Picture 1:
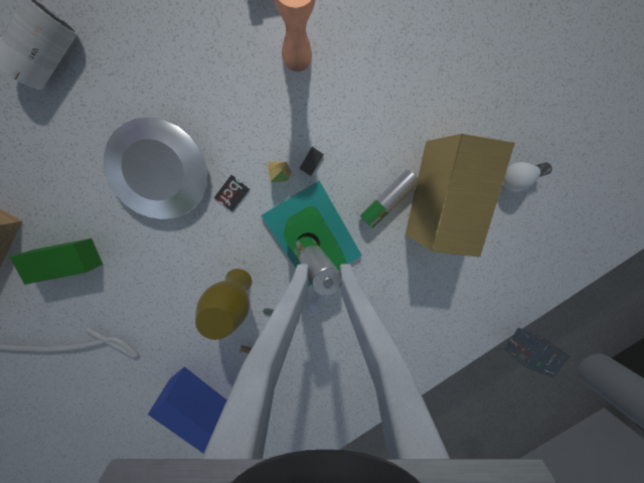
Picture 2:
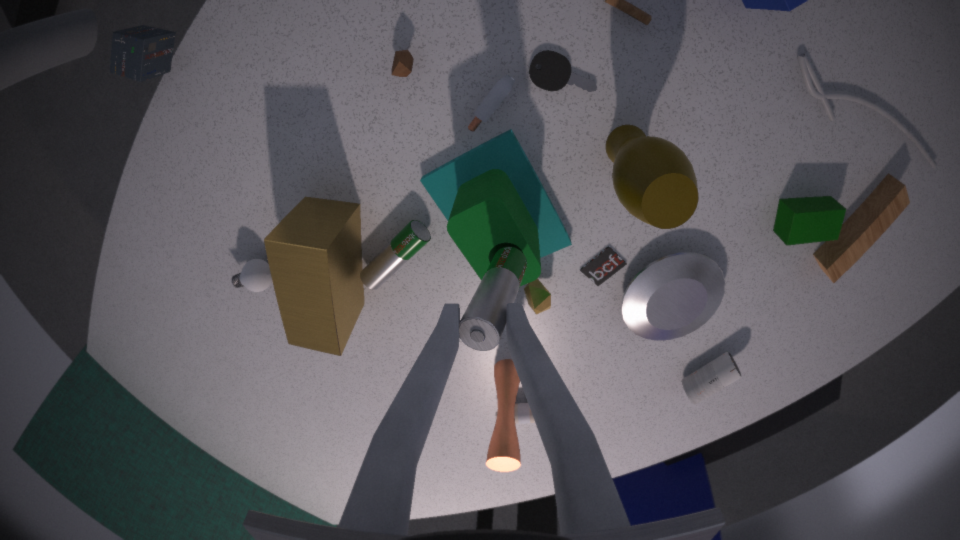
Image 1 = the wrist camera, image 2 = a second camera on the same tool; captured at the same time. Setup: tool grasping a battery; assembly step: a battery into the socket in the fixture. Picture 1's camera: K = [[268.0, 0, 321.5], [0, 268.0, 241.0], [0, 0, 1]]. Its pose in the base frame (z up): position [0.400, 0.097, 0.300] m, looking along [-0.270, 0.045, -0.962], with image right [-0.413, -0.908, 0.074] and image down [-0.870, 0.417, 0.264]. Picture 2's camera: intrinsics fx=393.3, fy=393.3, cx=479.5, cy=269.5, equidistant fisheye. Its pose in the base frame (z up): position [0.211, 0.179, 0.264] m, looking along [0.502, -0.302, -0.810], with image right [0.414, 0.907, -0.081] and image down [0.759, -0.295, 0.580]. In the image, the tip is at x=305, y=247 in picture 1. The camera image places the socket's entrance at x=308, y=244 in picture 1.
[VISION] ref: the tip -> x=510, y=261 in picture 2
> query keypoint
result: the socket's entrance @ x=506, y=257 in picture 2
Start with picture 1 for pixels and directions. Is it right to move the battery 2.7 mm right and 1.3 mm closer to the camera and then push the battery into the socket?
No. Tilt the battery's back end 11 degrees left and 4 degrees closer to the camera, pivoting on its tip. Then make that move, and slide it straight in.
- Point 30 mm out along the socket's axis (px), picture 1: x=309, y=254
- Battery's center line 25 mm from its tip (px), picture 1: x=312, y=257
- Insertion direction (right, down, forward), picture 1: [-0.07, -0.26, 0.96]
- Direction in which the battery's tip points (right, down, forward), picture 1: [-0.27, -0.31, 0.91]
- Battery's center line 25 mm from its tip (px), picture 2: x=500, y=283
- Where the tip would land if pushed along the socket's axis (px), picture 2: x=510, y=256
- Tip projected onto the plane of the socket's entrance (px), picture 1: x=305, y=245
